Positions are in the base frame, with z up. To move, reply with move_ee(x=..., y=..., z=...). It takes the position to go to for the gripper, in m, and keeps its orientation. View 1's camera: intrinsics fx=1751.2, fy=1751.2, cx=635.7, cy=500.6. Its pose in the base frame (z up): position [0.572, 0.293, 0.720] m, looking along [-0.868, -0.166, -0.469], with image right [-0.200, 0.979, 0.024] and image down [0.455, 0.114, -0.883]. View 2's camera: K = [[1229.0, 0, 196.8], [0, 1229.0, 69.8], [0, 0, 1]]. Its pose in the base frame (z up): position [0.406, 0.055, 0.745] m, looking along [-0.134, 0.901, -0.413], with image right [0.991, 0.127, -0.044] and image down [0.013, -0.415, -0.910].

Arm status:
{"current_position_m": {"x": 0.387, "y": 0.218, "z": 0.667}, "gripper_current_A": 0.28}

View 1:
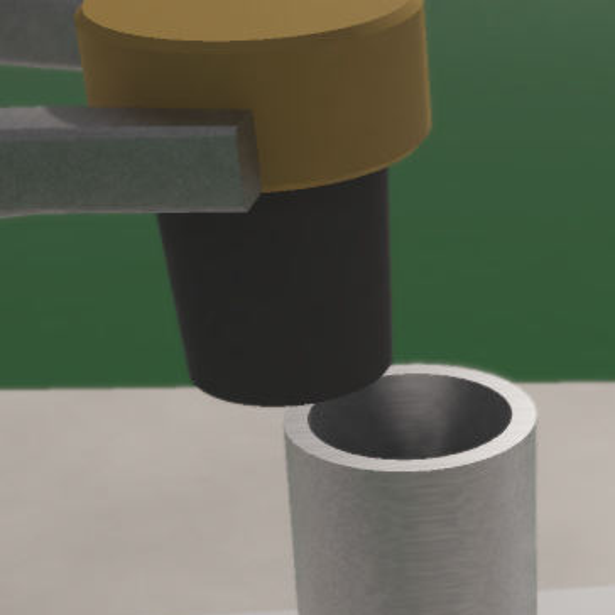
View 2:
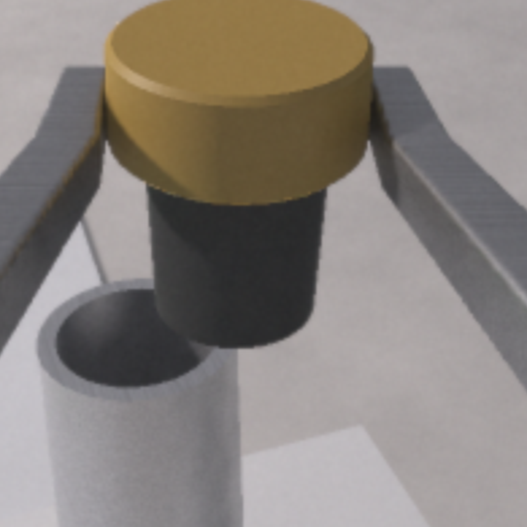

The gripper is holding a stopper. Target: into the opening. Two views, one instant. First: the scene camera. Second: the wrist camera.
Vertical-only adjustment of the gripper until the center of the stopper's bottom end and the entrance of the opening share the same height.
move_ee(x=0.387, y=0.218, z=0.653)
